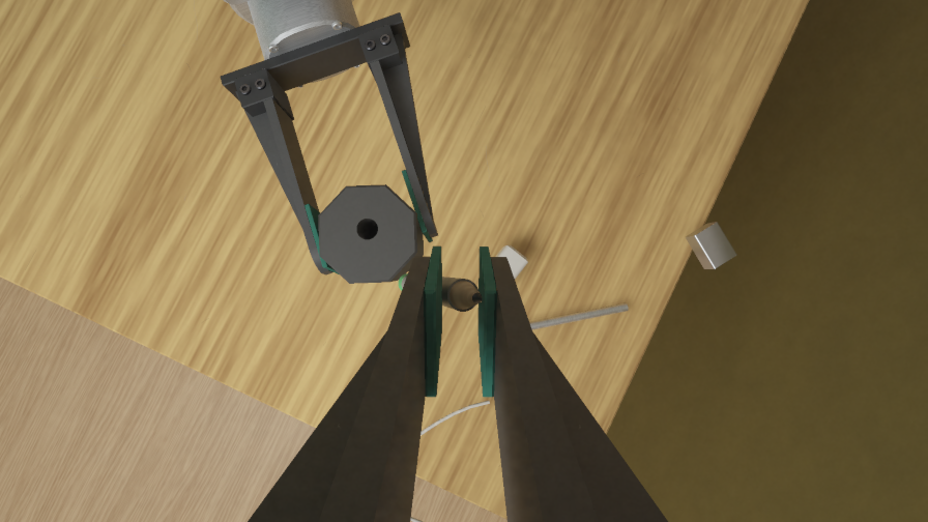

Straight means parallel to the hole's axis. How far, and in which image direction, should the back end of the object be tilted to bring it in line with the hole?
15° to the left
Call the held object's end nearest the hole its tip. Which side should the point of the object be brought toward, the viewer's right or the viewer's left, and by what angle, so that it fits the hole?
The viewer's right, 15°
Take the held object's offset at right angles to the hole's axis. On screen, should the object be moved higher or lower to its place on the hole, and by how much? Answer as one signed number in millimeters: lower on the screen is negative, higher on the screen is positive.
+24.1 mm
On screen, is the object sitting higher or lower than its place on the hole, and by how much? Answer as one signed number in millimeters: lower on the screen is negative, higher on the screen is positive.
-24.1 mm
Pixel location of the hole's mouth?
(367, 229)
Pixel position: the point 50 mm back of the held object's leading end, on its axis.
(431, 288)
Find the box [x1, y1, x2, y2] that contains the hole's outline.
[356, 218, 378, 239]
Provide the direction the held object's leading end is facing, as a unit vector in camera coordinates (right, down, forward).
[-0.26, 0.01, 0.96]
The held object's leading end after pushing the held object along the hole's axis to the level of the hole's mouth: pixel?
(412, 281)
